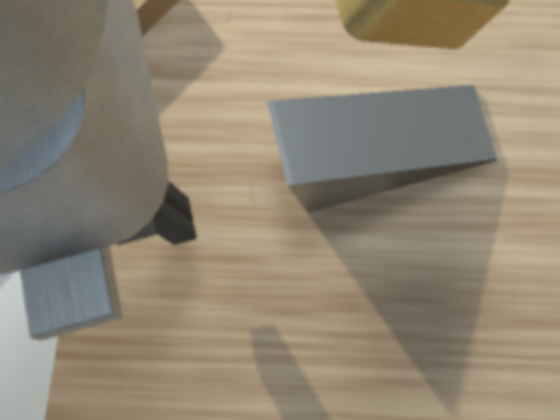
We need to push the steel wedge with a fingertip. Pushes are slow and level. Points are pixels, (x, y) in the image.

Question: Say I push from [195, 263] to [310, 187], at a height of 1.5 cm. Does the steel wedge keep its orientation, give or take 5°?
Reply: Yes
